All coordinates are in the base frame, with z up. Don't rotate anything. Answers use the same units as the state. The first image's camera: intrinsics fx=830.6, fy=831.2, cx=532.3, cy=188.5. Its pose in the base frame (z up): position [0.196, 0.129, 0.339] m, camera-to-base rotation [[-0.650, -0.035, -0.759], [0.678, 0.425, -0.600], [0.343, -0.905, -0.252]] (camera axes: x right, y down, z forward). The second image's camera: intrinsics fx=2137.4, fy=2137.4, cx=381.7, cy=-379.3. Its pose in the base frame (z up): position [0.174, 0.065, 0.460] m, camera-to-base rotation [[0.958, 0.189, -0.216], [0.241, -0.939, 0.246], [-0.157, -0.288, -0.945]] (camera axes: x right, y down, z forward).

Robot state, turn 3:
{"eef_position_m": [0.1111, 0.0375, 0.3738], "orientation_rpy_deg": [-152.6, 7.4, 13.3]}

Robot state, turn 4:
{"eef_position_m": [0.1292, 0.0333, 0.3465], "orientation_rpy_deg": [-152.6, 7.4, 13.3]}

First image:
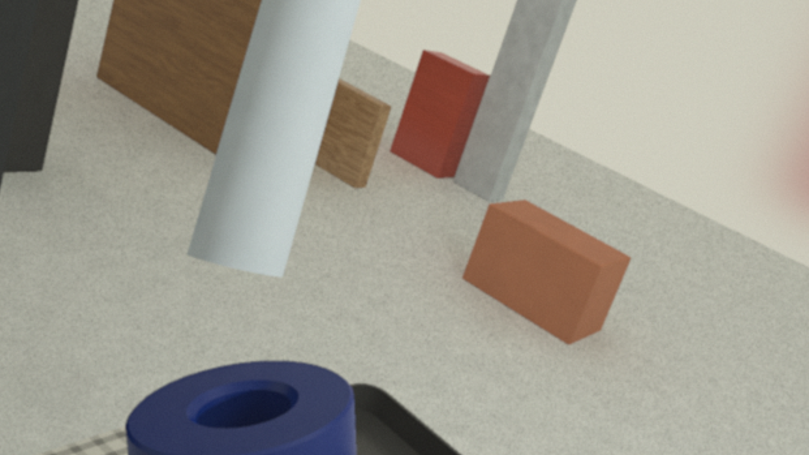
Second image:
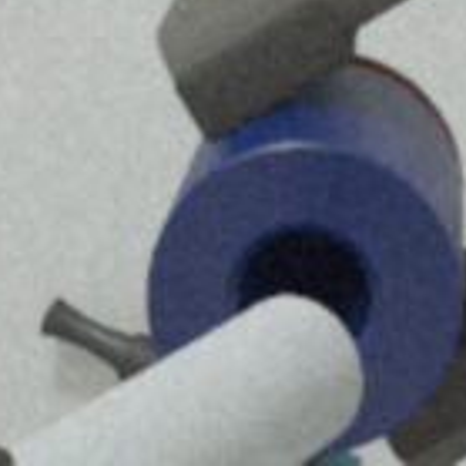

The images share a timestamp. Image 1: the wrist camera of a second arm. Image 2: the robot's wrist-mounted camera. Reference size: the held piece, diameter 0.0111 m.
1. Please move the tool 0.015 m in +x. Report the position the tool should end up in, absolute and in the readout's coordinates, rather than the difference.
[0.1442, 0.0333, 0.3465]
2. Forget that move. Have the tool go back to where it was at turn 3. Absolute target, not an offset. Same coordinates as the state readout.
[0.1111, 0.0375, 0.3738]
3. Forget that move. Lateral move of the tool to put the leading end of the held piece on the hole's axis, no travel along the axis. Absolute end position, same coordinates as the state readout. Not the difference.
[0.1287, 0.0320, 0.3462]
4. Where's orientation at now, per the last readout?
[-152.6, 7.4, 13.3]
